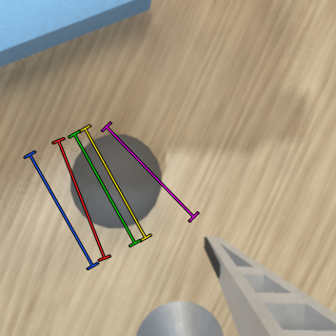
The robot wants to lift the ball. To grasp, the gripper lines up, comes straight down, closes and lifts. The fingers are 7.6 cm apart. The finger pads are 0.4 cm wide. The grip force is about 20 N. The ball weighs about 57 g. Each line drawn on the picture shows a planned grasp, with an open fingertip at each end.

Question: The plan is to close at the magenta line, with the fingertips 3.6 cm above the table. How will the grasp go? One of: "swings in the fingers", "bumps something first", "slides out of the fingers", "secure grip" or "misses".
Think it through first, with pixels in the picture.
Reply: Open fingertips: (106, 126) and (193, 216)
Way in: clear.
The fingers overlap it by 1.4 cm from their tips.
They meet a corner or a slope.
That's too steep for friction to hold.
Answer: slides out of the fingers
